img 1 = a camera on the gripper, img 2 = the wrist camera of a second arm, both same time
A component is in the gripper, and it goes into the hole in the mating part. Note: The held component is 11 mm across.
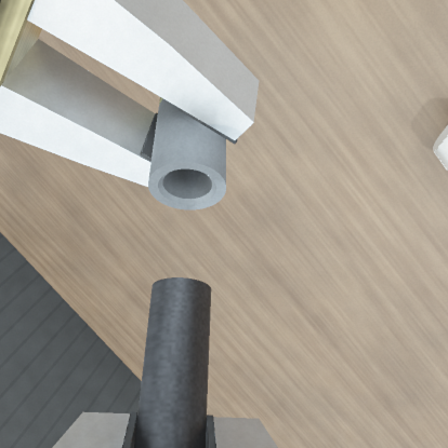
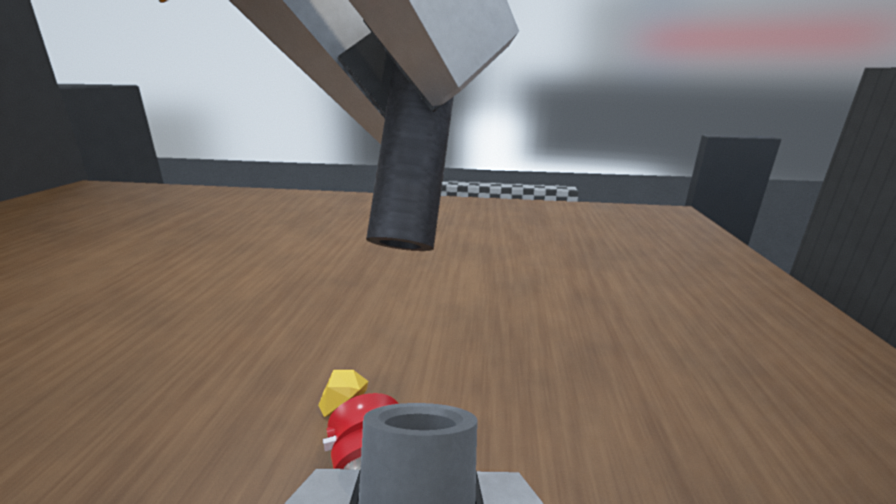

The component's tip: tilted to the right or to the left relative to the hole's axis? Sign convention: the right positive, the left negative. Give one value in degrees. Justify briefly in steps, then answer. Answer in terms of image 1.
Tip at (181, 288)
20 mm back along its center line: (172, 408)
If it were straight, that would be at (173, 405)
The difference has a component of 0.6 px to the left
At about 6.27 px/mm, that's 0.6 / 6.27 = 0.1 mm
Its tail end leans asin(0.1 / 20) = 0° that way
Final answer: 0

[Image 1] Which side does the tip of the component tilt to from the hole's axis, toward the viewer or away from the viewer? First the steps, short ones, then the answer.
If it were straight, the component would be seen about 65° from end-on
It's seen about 71° from end-on
Its tail end leans 71 - 65 = 6° away from the viewer, so its tip points toward the viewer
Final answer: Toward

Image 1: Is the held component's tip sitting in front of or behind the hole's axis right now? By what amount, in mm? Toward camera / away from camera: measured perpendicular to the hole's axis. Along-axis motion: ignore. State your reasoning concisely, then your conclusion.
Image 1: tip at (181, 288), hole at (187, 187)
Image 2: tip at (400, 244), hole at (420, 417)
Let g be the gap along the axis, d the offset away from image 1's camera, and s the offset to the right in image 1
s ≈ 0.3 mm
In image 1 it looks 18.7 mm out along the axis: 0.79 g + 0.61 d = 18.7
In image 2 it looks -4.5 mm across the axis (right is positive): 0.88 d - 0.48 s = -4.5
Solving: g = 27.5 mm, d = -5.0 mm
Final answer: In front, 5.0 mm
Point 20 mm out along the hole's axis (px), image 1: (181, 265)
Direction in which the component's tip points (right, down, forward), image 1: [0.03, -0.83, 0.55]
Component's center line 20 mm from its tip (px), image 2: (416, 128)
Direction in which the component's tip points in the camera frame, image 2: [-0.12, 0.98, -0.15]
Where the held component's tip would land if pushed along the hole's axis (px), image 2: (391, 420)
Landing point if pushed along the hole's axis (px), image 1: (189, 174)

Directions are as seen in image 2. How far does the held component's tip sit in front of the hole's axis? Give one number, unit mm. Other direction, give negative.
2.0

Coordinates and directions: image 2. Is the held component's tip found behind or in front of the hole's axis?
In front

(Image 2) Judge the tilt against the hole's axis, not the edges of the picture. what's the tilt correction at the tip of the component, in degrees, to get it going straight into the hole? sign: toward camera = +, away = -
-2°
